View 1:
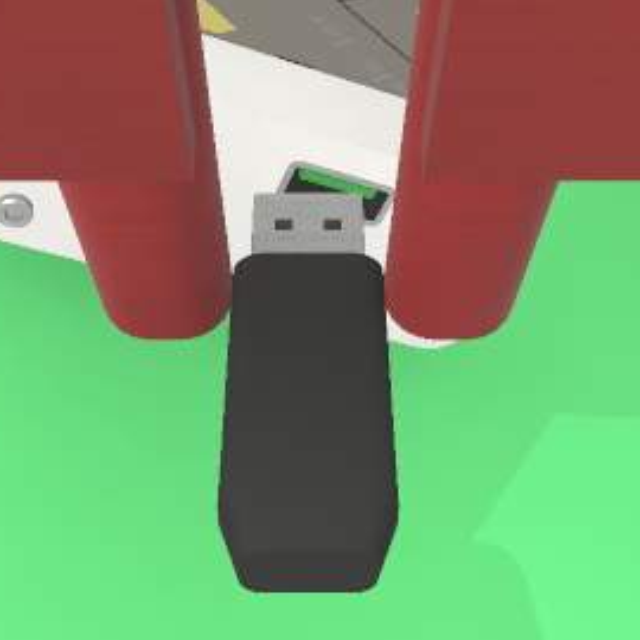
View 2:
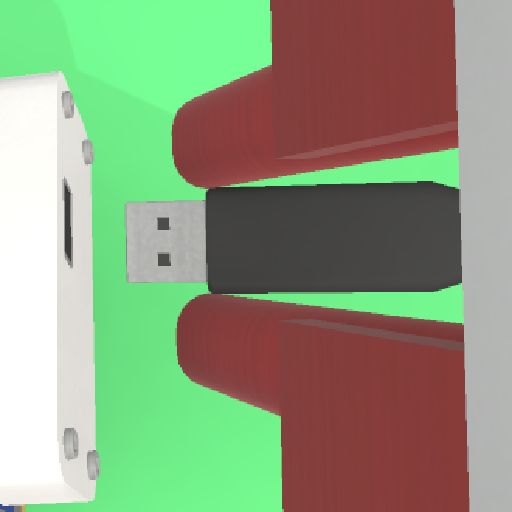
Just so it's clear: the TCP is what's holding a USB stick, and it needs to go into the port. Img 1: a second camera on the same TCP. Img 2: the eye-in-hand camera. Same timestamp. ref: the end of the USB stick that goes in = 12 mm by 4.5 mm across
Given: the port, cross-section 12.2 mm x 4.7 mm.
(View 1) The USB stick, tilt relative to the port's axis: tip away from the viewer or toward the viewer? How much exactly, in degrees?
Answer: Away, 2°
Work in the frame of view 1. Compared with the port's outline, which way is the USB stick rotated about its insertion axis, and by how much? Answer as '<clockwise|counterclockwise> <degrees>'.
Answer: counterclockwise 23
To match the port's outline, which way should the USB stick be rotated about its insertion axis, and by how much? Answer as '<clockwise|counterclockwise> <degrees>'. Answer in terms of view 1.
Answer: clockwise 23
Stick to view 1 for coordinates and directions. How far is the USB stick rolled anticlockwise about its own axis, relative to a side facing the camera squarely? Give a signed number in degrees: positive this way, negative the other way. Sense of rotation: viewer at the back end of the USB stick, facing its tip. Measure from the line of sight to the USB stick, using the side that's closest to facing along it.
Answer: 0
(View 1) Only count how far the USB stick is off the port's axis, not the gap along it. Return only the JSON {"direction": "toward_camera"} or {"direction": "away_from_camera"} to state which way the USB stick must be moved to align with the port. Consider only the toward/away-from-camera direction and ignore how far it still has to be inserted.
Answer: {"direction": "away_from_camera"}
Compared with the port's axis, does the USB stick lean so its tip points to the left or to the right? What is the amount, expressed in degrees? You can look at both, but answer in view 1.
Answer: Right, 4°
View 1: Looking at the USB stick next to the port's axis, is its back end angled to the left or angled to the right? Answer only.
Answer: Left
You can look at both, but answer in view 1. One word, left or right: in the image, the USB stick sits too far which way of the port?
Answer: left
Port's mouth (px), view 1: [336, 194]
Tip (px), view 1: [308, 208]
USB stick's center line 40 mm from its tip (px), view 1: [308, 484]
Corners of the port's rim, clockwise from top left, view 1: [296, 165], [390, 193], [373, 221], [281, 195]
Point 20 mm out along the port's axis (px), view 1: [352, 308]
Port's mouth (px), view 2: [67, 222]
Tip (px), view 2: [127, 242]
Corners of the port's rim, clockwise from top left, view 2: [64, 181], [70, 194], [71, 263], [64, 252]
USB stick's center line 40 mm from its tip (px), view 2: [406, 236]
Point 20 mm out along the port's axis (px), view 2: [193, 210]
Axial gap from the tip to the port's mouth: 10.1 mm
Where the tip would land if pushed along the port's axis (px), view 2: [62, 248]
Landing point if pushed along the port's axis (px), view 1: [301, 154]
